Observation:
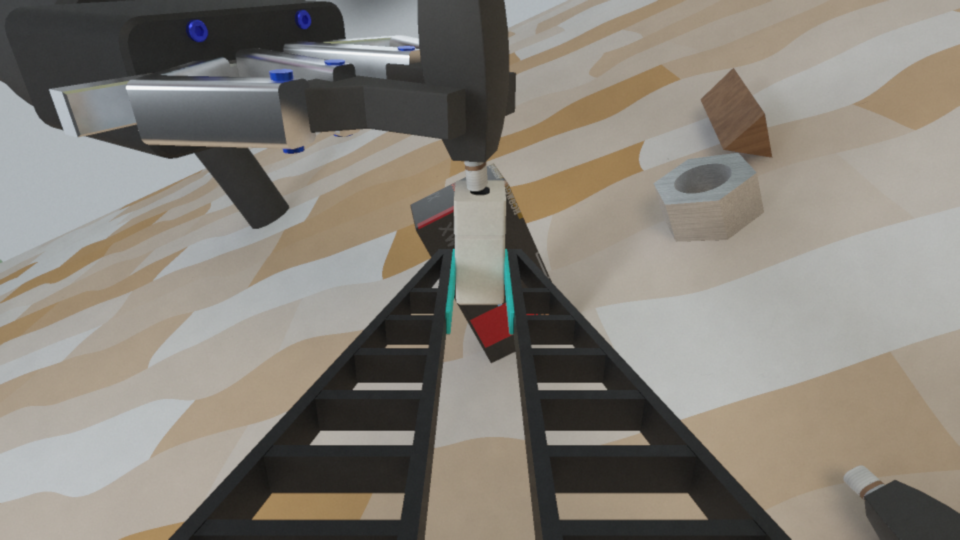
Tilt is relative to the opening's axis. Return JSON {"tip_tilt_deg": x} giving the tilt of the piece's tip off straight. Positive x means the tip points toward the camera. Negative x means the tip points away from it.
{"tip_tilt_deg": -2}
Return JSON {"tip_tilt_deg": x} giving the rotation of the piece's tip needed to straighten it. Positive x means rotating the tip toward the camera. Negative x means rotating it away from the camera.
{"tip_tilt_deg": 2}
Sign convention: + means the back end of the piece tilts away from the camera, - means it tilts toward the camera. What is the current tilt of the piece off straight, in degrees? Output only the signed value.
-2
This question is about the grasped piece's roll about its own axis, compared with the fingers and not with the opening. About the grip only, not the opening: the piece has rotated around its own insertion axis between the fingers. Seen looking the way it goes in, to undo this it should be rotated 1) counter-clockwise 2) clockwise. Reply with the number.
2
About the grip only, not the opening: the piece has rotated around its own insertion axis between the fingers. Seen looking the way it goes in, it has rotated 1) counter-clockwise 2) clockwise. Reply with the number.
1
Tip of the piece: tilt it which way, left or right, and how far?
5° to the left
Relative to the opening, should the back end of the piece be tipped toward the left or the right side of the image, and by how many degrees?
Toward the right side, 5 degrees
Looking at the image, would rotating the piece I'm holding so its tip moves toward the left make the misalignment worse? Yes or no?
No
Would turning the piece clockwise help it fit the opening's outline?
No.
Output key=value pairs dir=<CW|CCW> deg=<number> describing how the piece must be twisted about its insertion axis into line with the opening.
dir=CCW deg=22
